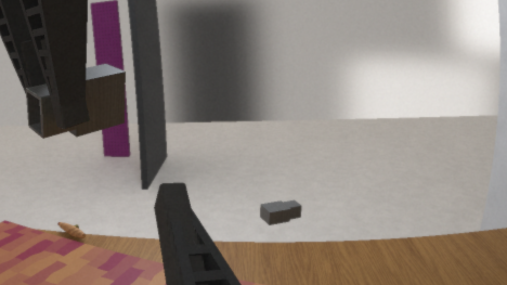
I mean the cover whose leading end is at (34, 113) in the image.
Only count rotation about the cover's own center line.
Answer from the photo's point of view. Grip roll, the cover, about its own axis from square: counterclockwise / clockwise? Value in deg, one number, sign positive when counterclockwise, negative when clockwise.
-14
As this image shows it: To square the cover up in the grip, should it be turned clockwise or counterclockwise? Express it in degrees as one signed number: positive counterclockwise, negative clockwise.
14
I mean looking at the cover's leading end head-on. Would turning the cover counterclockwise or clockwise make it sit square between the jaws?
counterclockwise
